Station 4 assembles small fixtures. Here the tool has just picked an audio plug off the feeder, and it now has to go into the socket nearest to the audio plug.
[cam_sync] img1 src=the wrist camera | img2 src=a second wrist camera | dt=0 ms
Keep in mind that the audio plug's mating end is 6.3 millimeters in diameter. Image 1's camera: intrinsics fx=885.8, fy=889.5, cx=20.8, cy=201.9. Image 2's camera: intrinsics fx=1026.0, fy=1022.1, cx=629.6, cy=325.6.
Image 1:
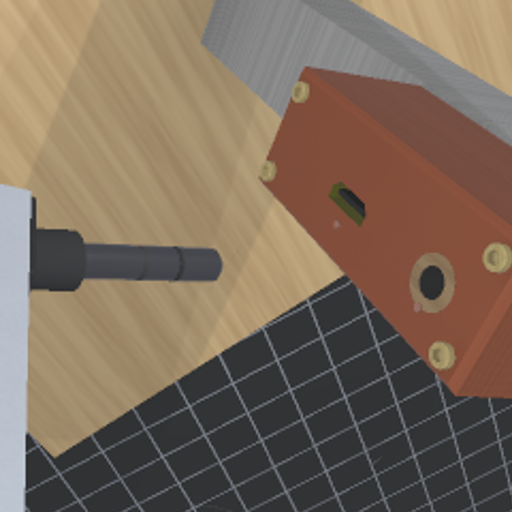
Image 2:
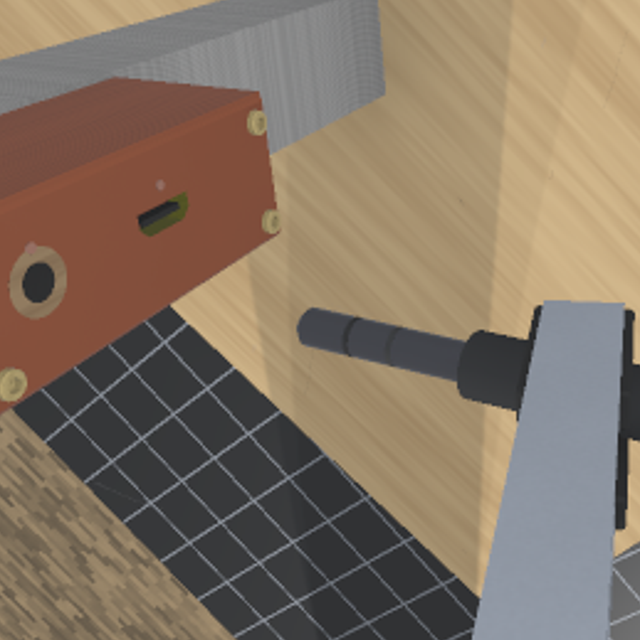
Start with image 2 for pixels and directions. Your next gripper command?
Swing the audio plug's back end 4 deg up in the image and 5 deg away from the camera, pivoting on its tip. Move the audio plug 0.5 mm away from the camera. Then slide it straight in.
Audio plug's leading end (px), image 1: (215, 265)
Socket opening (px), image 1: (431, 282)
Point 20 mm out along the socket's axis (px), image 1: (350, 275)
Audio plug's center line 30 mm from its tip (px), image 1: (72, 260)
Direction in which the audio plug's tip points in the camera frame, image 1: [0.92, 0.05, 0.39]
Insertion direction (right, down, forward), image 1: [0.95, 0.10, 0.30]
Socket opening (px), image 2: (38, 282)
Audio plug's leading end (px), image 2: (305, 325)
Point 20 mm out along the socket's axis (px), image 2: (141, 298)
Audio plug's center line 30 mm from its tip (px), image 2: (474, 364)
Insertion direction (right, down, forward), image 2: [-0.97, -0.14, 0.22]
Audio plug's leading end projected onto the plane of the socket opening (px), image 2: (36, 283)
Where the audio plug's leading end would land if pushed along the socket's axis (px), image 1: (433, 284)
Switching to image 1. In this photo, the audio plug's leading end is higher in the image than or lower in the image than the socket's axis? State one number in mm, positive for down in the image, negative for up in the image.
0.3
